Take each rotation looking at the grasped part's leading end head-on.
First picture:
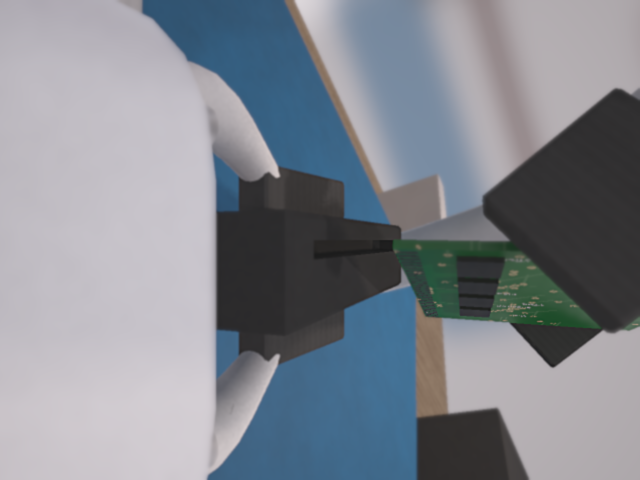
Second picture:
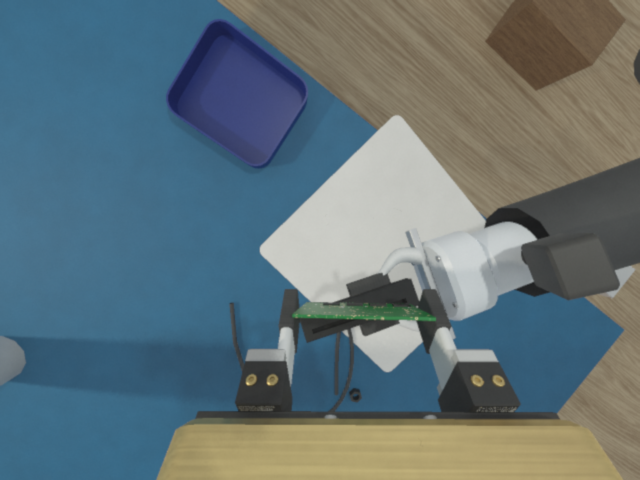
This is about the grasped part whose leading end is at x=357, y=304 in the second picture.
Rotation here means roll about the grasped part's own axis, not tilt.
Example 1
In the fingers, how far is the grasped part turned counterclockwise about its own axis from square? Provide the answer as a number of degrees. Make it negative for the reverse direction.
+1
